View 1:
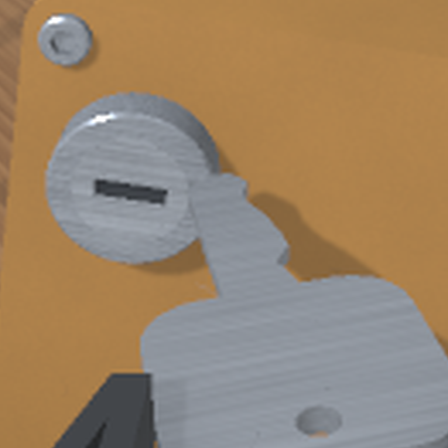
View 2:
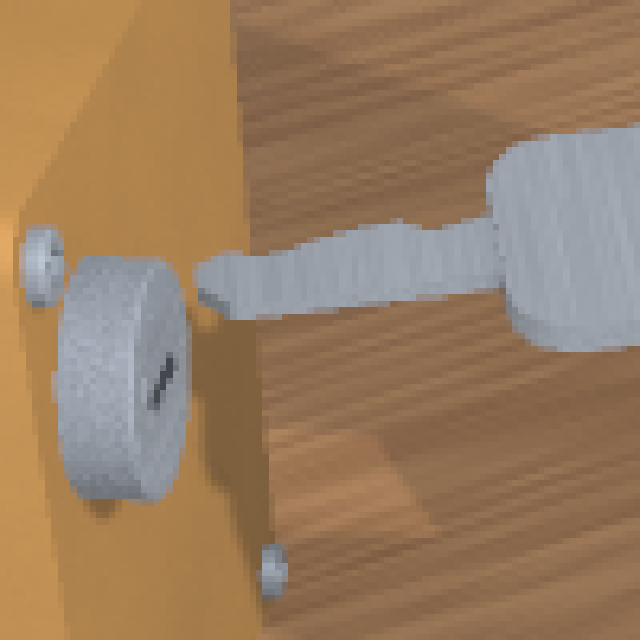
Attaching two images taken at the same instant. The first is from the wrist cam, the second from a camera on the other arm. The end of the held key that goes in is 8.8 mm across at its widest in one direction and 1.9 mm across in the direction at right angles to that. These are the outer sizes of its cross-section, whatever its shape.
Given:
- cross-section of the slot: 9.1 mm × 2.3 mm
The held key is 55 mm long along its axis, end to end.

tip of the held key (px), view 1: [218, 181]
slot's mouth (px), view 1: [130, 191]
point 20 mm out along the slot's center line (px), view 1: [104, 276]
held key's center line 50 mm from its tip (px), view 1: [320, 437]
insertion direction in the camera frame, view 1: [0.00, -0.37, 0.93]
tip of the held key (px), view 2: [197, 285]
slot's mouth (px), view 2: [162, 382]
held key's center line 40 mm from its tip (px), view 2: [625, 234]
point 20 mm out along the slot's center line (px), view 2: [379, 392]
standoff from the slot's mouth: 1.2 mm
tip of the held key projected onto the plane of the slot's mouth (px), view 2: [184, 284]
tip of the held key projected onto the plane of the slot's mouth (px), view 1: [219, 176]
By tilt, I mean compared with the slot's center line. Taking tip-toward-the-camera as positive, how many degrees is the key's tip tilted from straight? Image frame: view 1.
-4 degrees
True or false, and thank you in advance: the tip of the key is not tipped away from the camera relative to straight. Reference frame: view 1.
False
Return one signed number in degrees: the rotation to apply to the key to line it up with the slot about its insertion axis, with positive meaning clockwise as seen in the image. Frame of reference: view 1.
13
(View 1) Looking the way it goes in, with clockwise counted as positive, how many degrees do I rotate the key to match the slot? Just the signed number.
+13
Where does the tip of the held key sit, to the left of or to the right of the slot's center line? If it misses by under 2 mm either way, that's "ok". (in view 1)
right
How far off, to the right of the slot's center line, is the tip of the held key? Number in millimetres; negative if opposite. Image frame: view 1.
10.4
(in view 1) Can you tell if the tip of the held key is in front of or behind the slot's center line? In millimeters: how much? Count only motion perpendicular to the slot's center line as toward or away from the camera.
in front, 4.8 mm
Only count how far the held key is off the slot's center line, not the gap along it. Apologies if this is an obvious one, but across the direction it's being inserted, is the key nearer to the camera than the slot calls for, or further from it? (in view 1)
nearer
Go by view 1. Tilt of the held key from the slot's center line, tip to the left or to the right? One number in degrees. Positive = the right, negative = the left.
-14
